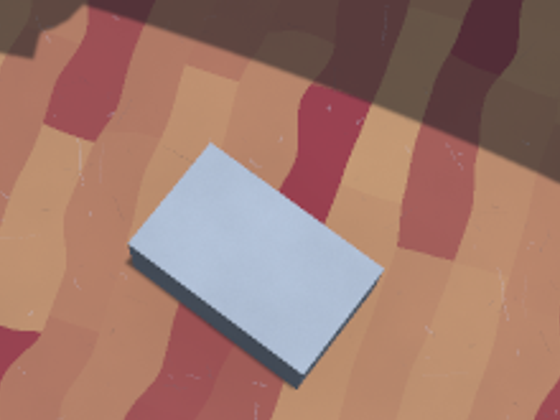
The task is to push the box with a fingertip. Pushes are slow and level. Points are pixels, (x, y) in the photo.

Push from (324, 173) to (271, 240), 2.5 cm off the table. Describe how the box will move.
It slides along with almost no turn.
